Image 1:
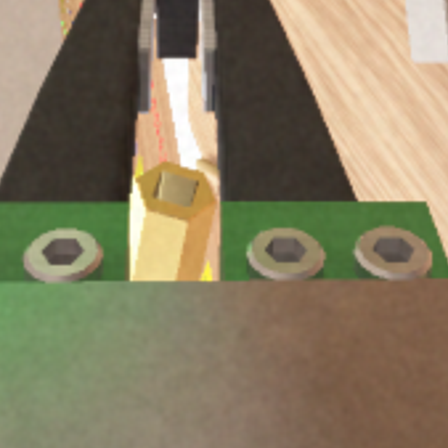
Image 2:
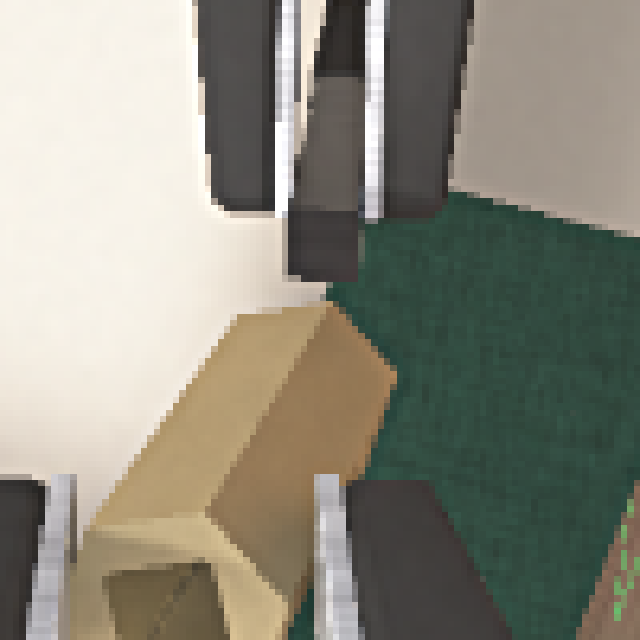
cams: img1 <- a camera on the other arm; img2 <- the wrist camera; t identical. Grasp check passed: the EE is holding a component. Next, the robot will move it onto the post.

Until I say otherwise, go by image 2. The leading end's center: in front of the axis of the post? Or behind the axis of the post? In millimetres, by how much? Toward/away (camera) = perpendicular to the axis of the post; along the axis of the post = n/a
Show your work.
Image 2: leading end at [303, 387], post at [322, 245]
Image 1: leading end at [175, 189], post at [177, 47]
Let g be the gap along the axis, d the offset away from image 2's camera, and s the offset to the right in image 2
s ≈ 0.2 mm
In image 2 it looks 10.5 mm out along the axis: 0.3 g + 0.95 d = 10.5
In image 1 it looks 23.5 mm out along the axis: 0.82 g - 0.57 d - 0.07 s = 23.5
Solving: g = 29.8 mm, d = 1.6 mm
So: 1.6 mm behind
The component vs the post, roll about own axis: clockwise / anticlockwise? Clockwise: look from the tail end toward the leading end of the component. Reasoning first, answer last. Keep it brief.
Across its leading end, its midline runs from [215, 399] to [392, 374]
Matched to the post, that would run from [213, 379] to [394, 395]
So it's rolled about 13° anticlockwise
So: Anticlockwise
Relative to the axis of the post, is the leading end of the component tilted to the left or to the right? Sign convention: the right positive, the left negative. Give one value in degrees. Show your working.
Leading end at [303, 387]
30 mm back along its center line: [206, 555]
If it were straight, that would be at [276, 558]
The difference has a component of 70.2 px to the left
At about 16.24 px/mm, that's 70.2 / 16.24 = 4.3 mm
Its tail end leans asin(4.3 / 30) = 8° that way, so its leading end points to the right
So: 8
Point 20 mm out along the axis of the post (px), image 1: [176, 149]
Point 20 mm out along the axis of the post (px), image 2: [310, 321]
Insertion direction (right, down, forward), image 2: [0.02, -0.27, 0.96]
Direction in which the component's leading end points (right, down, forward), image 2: [0.17, -0.27, 0.95]
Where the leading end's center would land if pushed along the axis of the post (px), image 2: [322, 264]
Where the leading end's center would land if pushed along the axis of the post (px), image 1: [177, 40]
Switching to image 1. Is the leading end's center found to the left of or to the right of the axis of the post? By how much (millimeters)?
0.0 mm
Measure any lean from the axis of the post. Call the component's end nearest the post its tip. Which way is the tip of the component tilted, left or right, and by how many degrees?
Right, 8 degrees
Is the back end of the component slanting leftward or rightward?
It slants leftward.
